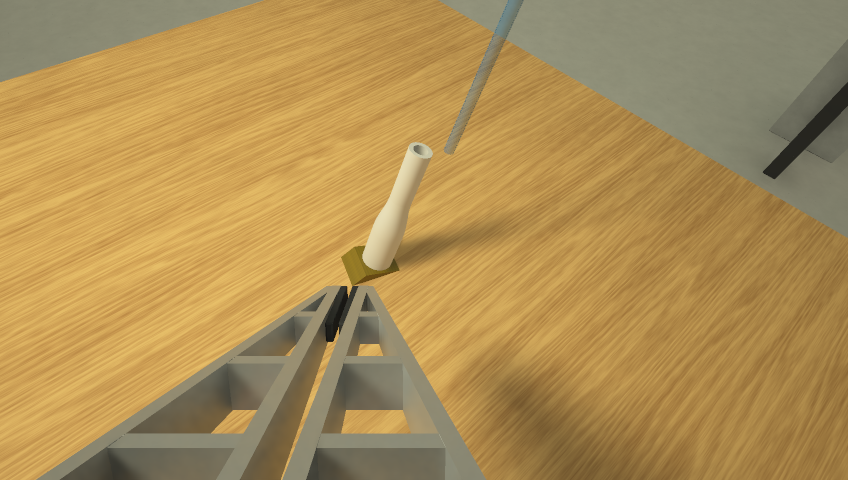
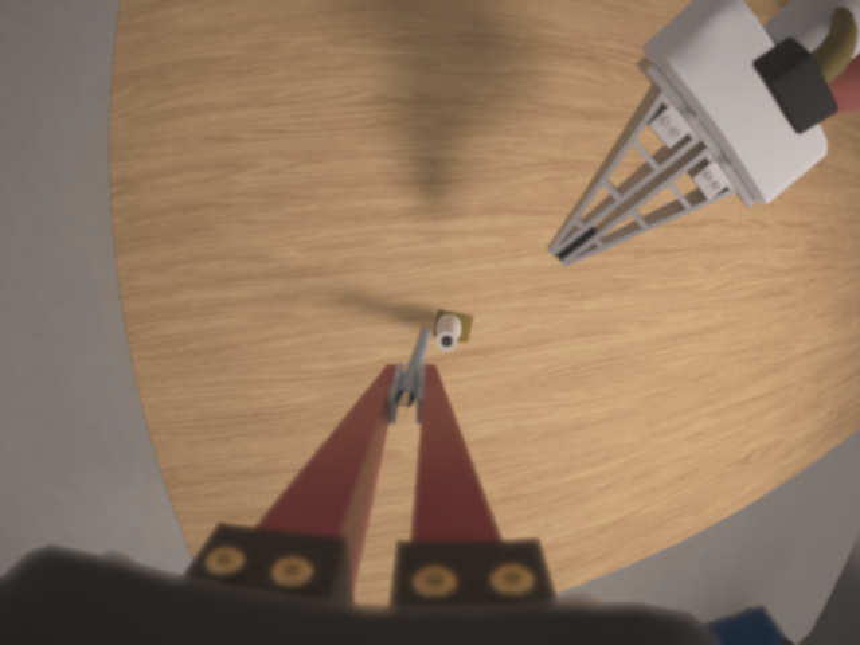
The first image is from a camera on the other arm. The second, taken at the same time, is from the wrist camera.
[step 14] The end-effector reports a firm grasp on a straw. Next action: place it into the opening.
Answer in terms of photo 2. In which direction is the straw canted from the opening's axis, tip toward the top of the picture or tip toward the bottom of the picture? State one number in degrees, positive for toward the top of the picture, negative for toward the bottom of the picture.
-1

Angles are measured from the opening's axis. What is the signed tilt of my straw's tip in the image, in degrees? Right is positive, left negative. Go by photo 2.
-2°

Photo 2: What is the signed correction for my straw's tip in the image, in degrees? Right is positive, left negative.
2°

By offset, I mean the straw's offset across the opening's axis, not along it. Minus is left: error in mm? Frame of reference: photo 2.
-12.3 mm

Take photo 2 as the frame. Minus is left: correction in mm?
12.3 mm

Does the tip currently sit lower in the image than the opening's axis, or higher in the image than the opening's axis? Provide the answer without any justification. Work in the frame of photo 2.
Higher
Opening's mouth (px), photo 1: (420, 150)
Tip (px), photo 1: (448, 151)
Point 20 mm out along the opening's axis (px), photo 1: (436, 112)
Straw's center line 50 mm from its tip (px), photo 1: (494, 49)
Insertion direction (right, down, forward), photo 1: [-0.31, 0.66, 0.69]
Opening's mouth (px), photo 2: (446, 341)
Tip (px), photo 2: (424, 331)
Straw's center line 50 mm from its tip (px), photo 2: (421, 344)
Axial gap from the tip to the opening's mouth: 1.5 mm
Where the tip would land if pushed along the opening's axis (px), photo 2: (425, 331)
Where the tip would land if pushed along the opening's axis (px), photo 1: (447, 153)

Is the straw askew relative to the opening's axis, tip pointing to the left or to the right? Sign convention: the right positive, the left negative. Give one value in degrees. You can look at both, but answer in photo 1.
1

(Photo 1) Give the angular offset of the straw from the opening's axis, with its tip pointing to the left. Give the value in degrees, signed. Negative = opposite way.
-1
